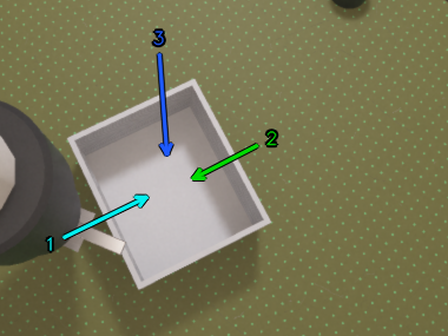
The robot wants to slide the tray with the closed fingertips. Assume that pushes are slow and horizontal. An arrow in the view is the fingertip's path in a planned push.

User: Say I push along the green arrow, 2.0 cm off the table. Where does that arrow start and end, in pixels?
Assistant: From [256, 145] to [193, 178]

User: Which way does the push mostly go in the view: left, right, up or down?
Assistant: left

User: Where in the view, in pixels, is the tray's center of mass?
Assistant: [168, 187]

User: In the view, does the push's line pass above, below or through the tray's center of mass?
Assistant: Through it

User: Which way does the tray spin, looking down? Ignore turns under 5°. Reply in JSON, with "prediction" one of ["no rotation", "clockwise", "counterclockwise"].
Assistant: {"prediction": "no rotation"}
